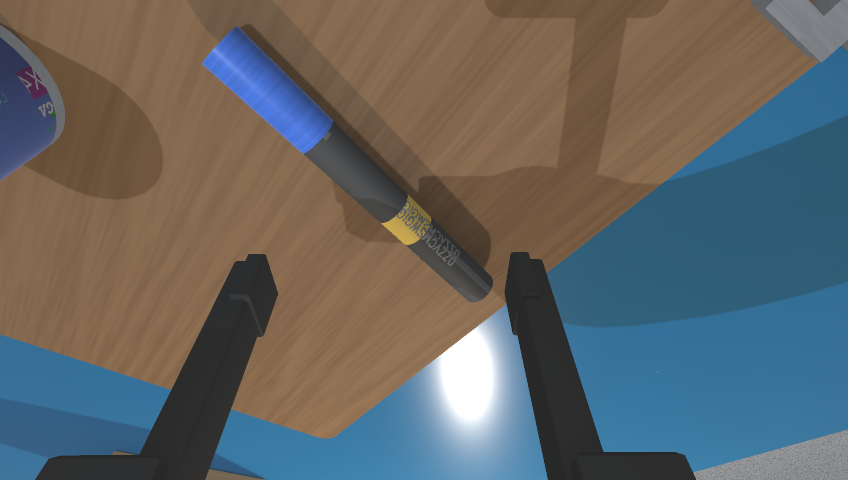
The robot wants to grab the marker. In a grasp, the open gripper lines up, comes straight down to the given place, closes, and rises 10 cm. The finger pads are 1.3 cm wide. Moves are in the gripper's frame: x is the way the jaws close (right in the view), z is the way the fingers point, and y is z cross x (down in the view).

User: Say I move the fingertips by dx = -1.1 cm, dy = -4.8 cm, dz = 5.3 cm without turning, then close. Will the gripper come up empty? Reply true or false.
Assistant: true

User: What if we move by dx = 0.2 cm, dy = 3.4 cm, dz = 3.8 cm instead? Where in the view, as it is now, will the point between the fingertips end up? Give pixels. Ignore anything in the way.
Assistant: (404, 267)
